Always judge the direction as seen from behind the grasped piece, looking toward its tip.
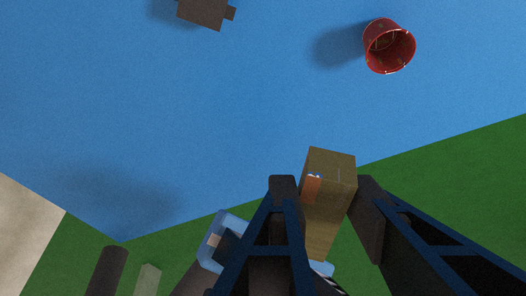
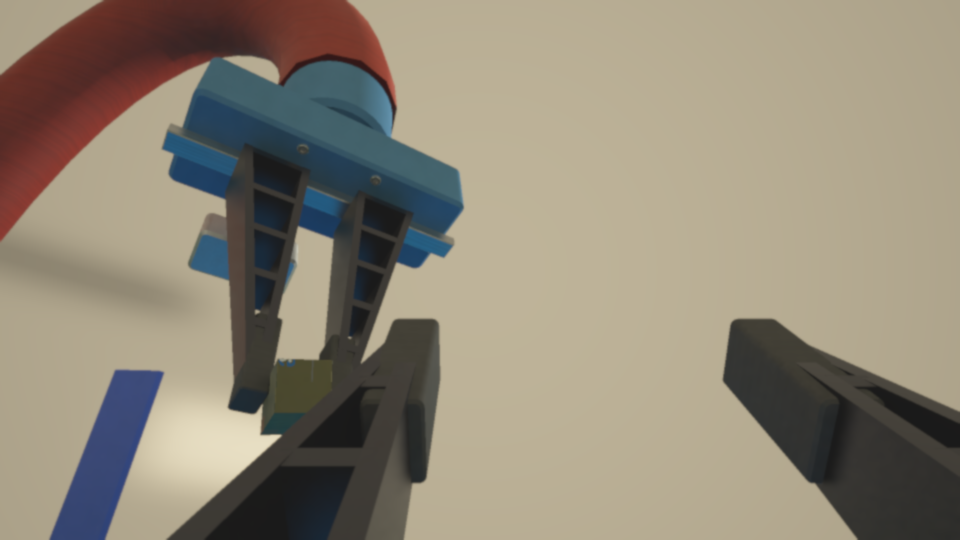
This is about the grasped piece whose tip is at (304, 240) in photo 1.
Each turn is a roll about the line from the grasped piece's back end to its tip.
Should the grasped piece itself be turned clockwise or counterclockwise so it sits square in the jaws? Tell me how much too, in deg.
11° counterclockwise

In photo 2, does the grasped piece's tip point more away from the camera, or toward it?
toward
